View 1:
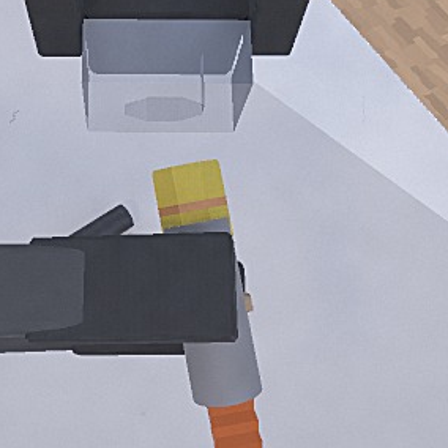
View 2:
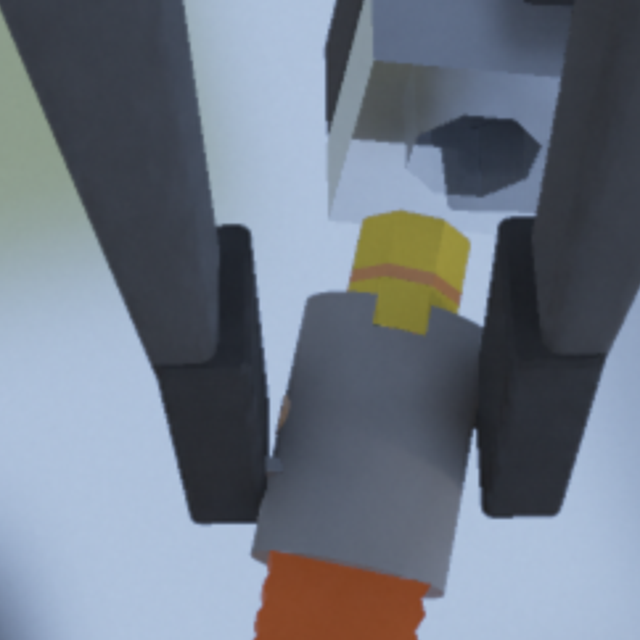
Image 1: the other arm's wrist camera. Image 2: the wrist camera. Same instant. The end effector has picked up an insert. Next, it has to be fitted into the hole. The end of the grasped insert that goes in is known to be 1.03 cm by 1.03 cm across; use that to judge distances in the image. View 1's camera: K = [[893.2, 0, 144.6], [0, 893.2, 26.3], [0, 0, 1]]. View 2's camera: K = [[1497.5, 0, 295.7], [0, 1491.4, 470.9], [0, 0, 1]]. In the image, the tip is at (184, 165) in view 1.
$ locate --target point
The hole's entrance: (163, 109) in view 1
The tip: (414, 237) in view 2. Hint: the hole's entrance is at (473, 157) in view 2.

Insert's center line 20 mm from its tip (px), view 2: (375, 434)
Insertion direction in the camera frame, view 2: [-0.01, -0.90, 0.44]
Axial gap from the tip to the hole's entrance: 0.73 cm

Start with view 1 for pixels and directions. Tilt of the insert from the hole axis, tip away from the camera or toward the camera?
Toward
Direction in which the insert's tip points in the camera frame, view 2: [0.20, -0.94, 0.29]
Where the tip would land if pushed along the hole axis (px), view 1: (183, 120)
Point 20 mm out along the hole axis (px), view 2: (487, 338)

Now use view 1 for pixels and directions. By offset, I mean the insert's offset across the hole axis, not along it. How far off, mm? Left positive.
-3.0 mm

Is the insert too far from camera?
Yes

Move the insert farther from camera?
No
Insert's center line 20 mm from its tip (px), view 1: (209, 299)
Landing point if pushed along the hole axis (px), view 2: (411, 174)

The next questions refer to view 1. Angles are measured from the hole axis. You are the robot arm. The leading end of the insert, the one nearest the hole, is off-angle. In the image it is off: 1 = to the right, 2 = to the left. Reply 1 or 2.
2

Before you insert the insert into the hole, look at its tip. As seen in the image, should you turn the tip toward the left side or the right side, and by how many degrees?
The right side, 10 degrees
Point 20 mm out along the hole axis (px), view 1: (165, 243)
